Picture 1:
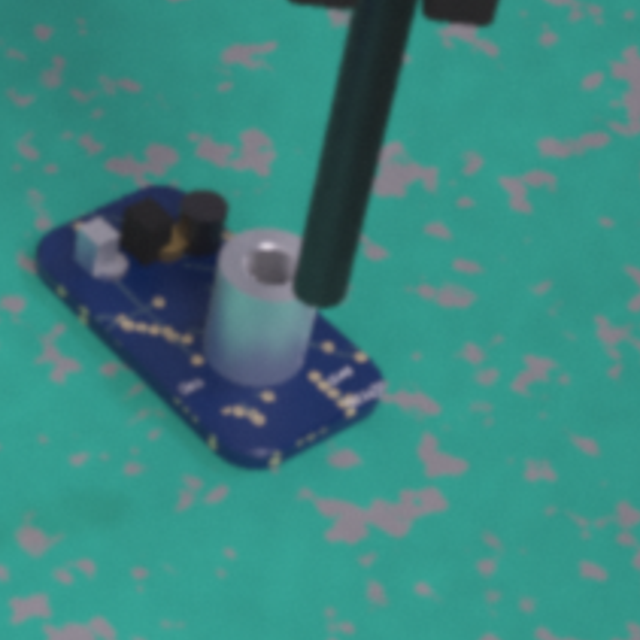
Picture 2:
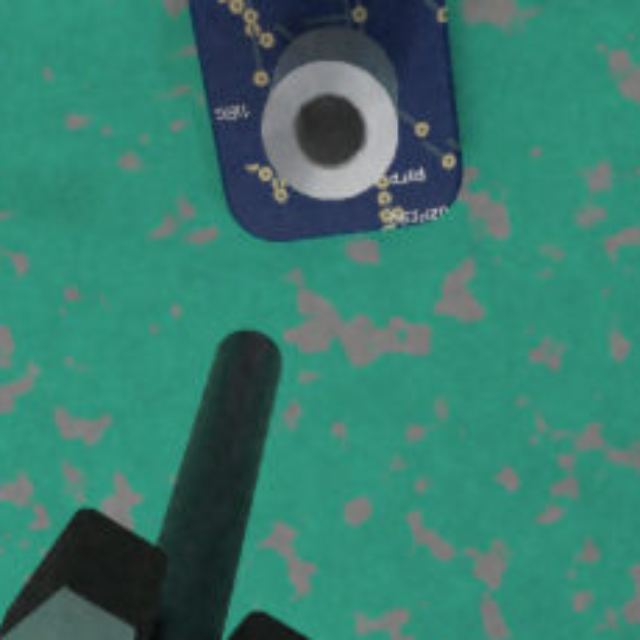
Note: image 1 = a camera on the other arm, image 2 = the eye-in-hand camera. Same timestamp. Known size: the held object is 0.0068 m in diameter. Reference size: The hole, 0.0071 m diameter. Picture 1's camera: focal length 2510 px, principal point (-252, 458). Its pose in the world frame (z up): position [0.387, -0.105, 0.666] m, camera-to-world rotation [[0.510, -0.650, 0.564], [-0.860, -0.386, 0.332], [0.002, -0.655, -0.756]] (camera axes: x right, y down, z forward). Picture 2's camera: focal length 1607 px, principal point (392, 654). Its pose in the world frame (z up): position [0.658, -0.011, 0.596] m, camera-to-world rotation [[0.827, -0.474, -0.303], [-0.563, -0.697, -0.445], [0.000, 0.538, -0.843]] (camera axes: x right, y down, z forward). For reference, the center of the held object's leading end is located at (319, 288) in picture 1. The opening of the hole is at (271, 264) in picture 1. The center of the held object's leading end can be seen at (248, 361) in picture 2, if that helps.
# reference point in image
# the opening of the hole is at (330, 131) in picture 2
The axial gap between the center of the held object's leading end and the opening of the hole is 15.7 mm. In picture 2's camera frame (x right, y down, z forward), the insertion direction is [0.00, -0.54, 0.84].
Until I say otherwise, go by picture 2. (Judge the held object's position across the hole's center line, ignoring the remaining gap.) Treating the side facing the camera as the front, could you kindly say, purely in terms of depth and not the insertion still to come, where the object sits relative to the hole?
Behind it
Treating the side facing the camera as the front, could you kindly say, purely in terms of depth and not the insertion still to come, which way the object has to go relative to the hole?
Toward the front
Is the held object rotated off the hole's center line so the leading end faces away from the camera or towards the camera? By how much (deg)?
2° towards
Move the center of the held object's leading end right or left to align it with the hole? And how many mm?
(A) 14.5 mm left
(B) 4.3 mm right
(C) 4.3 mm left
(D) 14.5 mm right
B
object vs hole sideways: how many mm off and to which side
4.3 mm, left
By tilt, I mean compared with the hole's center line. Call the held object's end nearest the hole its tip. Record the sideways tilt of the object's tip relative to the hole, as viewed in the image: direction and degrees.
Right, 2°
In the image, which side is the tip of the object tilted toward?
Right
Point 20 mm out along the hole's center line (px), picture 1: (296, 152)
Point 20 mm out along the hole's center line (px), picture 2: (322, 189)
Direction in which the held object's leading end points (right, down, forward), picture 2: [0.03, -0.56, 0.83]
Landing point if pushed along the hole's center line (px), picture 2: (259, 305)
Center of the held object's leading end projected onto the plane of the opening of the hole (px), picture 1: (298, 375)
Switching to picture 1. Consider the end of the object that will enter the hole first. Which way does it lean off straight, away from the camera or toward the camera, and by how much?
Away from the camera, 2°
